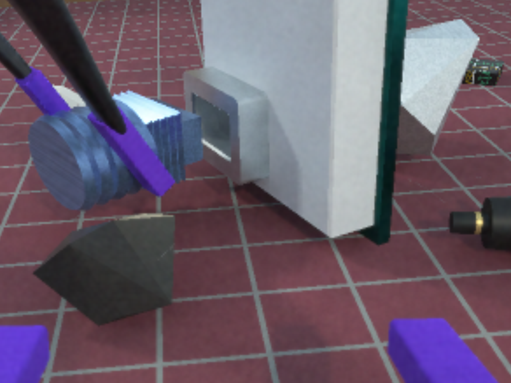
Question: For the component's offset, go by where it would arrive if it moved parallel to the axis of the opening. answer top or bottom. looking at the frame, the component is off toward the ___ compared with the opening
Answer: top
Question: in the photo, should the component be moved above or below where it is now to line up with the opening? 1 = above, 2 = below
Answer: 2
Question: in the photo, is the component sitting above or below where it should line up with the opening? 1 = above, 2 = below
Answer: 1
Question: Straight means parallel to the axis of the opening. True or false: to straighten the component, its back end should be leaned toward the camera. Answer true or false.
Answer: false
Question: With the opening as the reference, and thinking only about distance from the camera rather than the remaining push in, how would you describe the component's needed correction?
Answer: Closer to the camera
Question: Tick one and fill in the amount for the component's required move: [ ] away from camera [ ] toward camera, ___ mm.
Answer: Toward camera, 5.5 mm
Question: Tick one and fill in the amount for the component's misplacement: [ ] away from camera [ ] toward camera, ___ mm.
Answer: Away from camera, 5.5 mm
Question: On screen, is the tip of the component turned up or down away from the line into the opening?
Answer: up
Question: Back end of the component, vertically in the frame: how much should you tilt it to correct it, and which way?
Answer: 3.8°, up
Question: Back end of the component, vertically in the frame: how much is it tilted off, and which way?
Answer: 3.8°, down
